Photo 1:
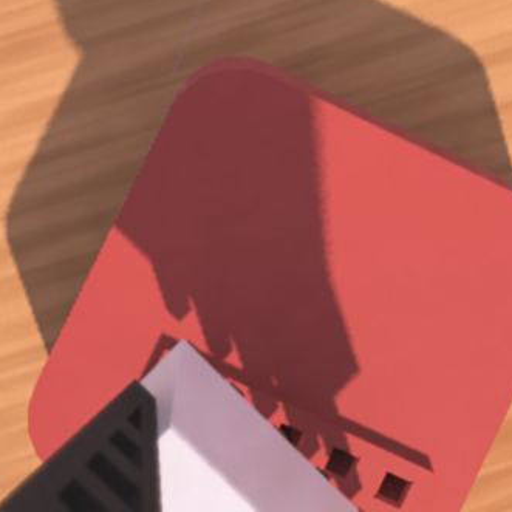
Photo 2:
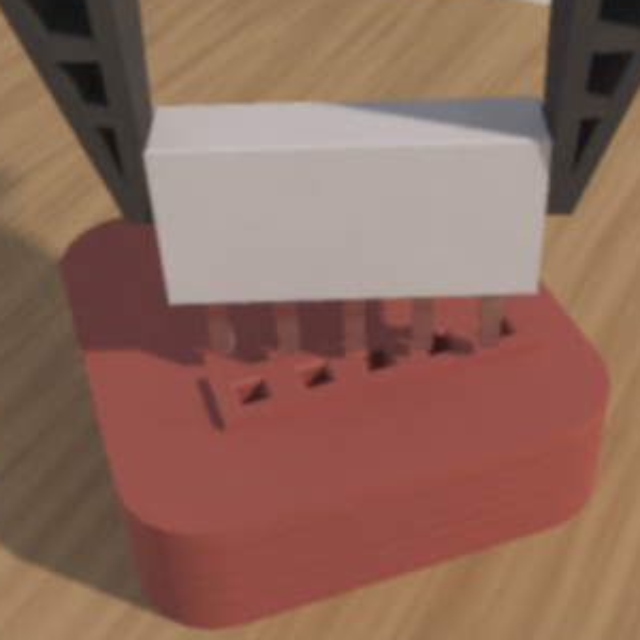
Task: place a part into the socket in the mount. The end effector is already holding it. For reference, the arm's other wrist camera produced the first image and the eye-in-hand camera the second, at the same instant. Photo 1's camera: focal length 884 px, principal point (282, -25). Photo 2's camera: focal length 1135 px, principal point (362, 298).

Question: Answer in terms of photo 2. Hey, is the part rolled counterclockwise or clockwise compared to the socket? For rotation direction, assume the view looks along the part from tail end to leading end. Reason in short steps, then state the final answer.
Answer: Across its leading end, its midline runs from (213, 349) to (497, 340)
Matched to the socket, that would run from (217, 381) to (485, 310)
So it's rolled about 19° clockwise
Answer: clockwise

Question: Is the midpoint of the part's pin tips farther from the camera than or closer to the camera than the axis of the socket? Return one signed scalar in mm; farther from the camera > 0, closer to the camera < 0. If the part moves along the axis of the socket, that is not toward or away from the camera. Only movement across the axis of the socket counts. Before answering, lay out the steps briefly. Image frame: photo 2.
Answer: Photo 2: leading end at (355, 344), socket at (376, 357)
Photo 1: leading end at (274, 436), socket at (287, 440)
Let g be the gap along the axis, d the offset away from photo 2's camera, and s the offset to the right in photo 2
s ≈ -2.6 mm
In photo 2 it looks 1.6 mm out along the axis: 0.74 g + 0.68 d + 0.01 s = 1.6
In photo 1 it looks -0.7 mm out along the axis: 0.47 g - 0.54 d + 0.7 s = -0.7
Solving: g = 2.3 mm, d = -0.1 mm
Answer: -0.1

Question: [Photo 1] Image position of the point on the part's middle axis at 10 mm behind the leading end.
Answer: (277, 479)

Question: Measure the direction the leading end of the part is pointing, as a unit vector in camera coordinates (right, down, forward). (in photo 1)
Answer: [-0.05, 0.00, 1.00]

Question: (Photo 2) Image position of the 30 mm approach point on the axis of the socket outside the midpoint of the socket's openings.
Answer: (374, 148)

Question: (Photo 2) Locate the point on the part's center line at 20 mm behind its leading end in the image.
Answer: (350, 209)

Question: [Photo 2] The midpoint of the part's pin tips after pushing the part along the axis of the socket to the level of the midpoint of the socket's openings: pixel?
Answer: (355, 358)

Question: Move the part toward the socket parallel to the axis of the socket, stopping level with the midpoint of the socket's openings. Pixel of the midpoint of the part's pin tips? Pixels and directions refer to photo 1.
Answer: (273, 427)

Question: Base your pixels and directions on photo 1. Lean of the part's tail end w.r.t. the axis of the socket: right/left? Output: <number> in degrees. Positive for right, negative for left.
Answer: 0

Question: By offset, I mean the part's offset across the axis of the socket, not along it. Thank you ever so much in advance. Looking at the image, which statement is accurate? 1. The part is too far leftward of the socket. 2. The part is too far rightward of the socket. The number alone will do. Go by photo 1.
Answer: 1

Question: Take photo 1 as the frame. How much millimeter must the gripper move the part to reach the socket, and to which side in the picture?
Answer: 1.7 mm to the right
